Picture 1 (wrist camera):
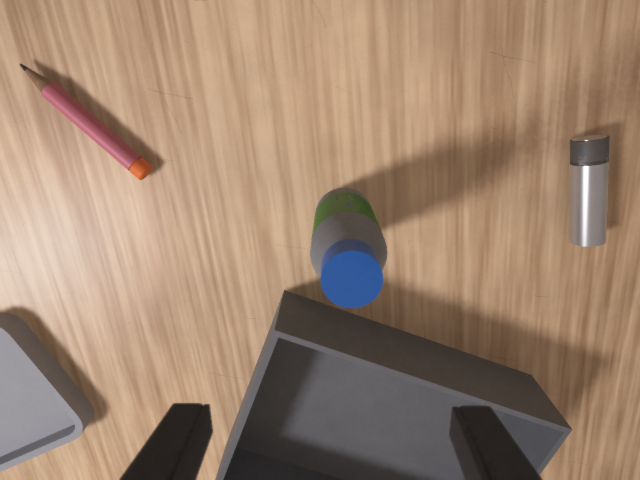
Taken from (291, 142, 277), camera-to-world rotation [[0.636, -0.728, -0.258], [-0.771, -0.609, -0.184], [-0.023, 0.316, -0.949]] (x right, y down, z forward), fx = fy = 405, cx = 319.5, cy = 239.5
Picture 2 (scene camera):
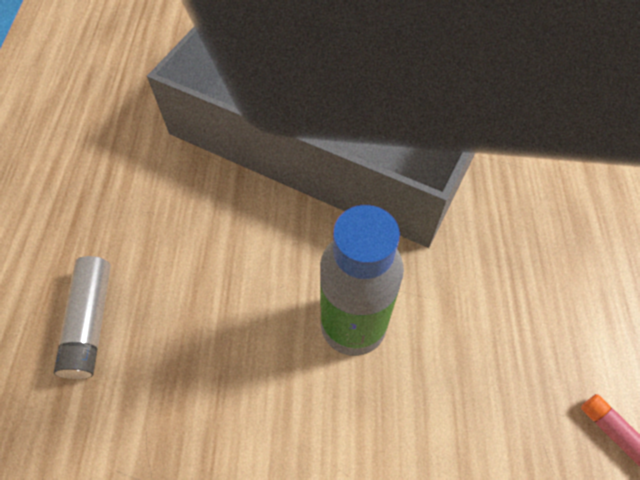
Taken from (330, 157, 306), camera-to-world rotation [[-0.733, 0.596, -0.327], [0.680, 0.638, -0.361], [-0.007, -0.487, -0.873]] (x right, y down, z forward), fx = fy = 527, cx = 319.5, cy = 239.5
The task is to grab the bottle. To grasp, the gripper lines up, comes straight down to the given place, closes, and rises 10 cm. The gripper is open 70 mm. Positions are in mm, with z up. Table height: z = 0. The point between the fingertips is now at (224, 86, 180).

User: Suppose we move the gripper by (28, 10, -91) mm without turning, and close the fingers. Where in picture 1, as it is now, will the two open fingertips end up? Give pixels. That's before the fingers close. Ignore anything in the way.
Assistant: (278, 234) and (422, 234)

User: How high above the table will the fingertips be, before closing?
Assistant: 89 mm

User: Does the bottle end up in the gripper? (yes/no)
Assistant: no

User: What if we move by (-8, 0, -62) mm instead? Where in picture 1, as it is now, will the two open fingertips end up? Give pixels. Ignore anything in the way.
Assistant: (239, 327) and (397, 328)

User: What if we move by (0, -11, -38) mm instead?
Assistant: (262, 361) and (443, 363)

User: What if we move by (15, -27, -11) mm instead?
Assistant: (316, 409) and (535, 411)
